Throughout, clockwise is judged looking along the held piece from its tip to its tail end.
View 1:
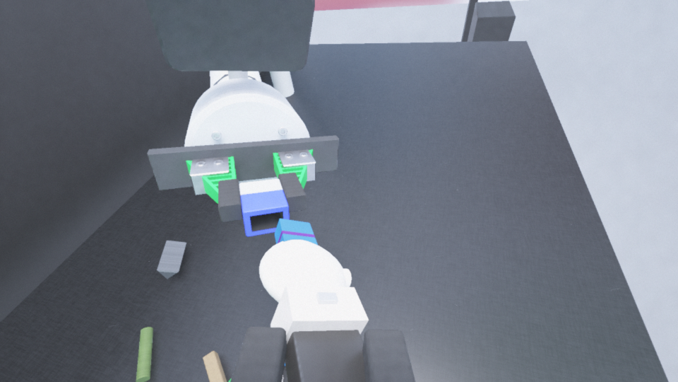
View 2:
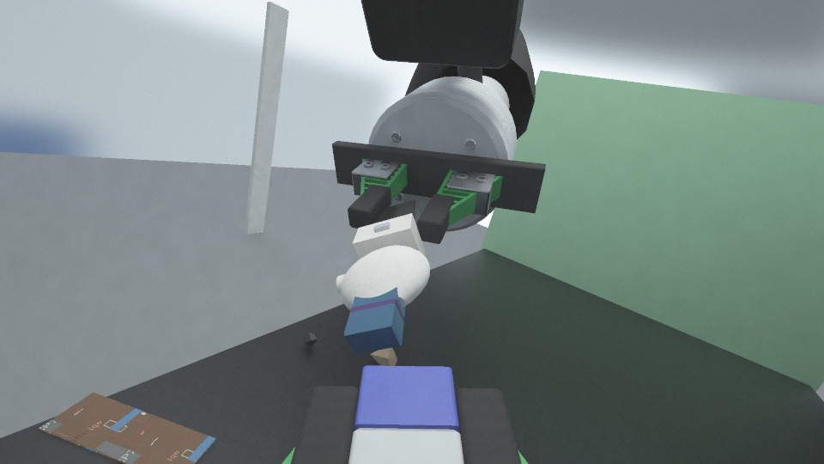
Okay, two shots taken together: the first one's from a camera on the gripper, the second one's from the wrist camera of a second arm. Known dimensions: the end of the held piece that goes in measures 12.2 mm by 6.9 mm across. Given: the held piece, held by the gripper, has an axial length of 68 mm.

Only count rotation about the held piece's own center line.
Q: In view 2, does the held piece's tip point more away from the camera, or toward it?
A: toward

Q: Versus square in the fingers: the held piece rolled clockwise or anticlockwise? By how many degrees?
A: anticlockwise, 19 degrees
